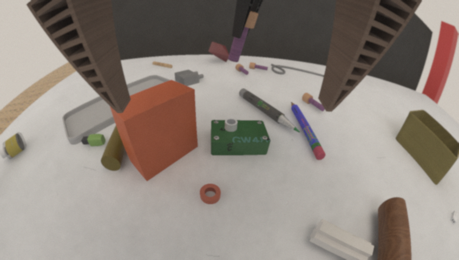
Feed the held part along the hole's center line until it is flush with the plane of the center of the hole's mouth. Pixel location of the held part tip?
x=229, y=121
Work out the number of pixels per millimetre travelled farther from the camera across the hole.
0.6
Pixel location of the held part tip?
x=233, y=60
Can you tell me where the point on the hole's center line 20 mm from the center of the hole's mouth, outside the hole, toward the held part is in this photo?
x=232, y=104
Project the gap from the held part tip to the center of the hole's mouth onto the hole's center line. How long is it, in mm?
62.9 mm
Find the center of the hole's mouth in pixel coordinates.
x=231, y=121
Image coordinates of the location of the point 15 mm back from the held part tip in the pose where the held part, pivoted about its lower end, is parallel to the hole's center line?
x=234, y=42
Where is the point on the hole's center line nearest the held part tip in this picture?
x=236, y=60
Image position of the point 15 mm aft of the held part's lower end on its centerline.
x=238, y=43
